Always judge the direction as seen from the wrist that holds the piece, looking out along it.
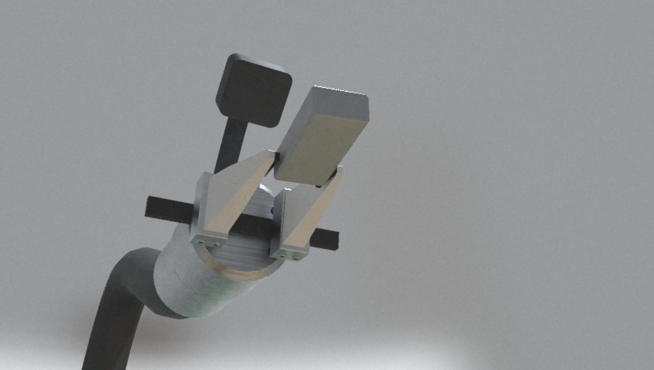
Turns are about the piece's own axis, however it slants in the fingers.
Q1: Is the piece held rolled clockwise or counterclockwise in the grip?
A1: clockwise
